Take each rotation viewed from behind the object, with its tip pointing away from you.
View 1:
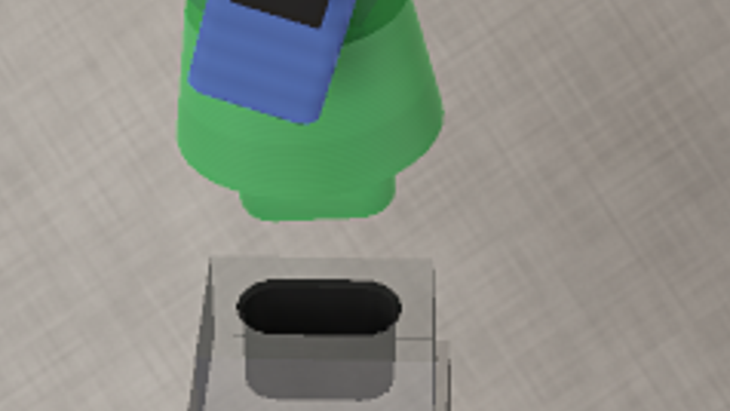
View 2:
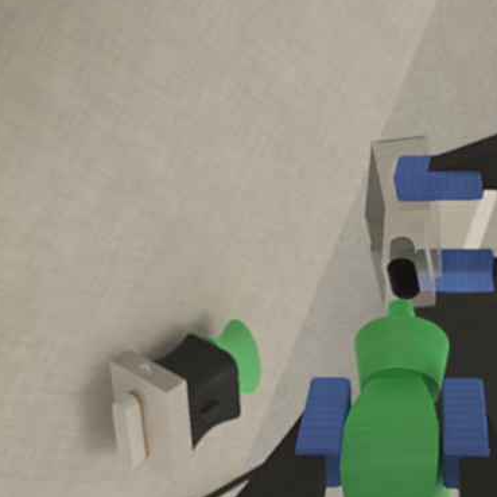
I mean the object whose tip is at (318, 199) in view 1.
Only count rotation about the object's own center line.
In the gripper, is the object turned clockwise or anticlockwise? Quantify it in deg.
8 degrees anticlockwise

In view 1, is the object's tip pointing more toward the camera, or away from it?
away
